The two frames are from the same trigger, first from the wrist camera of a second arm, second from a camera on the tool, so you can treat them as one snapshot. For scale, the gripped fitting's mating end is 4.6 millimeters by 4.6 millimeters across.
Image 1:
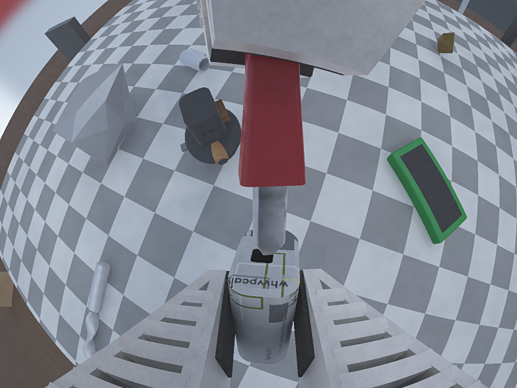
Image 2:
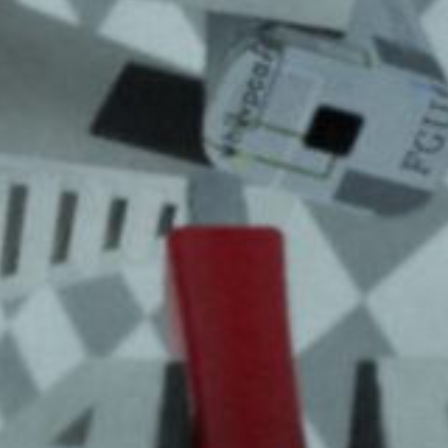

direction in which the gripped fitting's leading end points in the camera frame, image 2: [-0.08, -0.43, 0.90]
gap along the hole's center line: 1.04 cm
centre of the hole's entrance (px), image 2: [333, 131]
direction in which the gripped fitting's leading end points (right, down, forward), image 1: [0.00, 0.95, 0.32]
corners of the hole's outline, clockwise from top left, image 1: [253, 248], [273, 250], [272, 263], [250, 261]

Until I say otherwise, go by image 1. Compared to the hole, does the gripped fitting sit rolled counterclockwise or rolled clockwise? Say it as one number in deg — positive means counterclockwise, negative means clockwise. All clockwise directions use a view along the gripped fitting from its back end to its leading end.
14

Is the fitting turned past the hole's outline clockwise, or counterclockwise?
counterclockwise
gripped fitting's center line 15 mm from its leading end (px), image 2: [225, 293]
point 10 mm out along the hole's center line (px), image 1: [262, 218]
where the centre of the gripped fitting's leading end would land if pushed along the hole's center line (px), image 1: [266, 293]
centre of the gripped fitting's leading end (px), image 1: [267, 251]
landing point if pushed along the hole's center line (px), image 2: [210, 117]

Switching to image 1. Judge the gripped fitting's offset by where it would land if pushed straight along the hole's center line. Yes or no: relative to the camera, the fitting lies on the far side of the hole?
No

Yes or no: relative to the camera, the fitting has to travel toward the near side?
No
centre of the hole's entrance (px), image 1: [262, 255]
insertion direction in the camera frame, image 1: [0.01, 0.92, 0.40]
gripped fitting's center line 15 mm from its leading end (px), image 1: [269, 160]

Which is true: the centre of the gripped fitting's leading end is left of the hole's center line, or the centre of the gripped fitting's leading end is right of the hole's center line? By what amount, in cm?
0.11 cm right

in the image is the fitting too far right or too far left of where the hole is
too far right

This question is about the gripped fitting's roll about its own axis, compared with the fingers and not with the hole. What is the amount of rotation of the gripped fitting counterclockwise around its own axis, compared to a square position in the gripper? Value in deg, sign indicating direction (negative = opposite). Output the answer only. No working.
-6
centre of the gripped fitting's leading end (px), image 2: [210, 177]
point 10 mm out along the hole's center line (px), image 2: [345, 189]

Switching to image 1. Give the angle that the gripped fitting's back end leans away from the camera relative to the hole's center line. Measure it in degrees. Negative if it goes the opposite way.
4

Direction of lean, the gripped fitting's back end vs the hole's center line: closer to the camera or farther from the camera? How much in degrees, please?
4° farther

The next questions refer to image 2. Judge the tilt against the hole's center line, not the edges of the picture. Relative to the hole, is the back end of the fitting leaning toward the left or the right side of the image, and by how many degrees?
Toward the right side, 4 degrees

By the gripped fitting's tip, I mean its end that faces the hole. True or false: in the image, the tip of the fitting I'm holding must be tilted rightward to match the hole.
True
